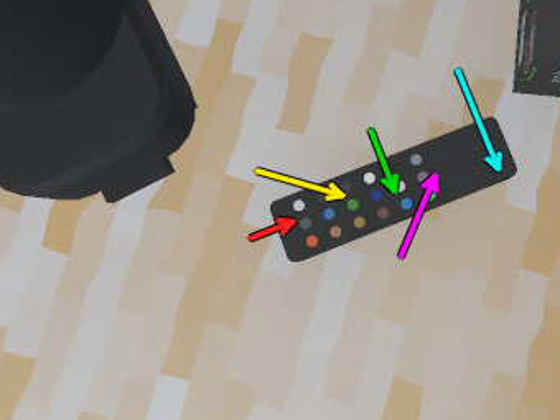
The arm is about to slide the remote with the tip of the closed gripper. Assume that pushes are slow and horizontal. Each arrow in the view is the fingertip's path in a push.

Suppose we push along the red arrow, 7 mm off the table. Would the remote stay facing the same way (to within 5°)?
Yes
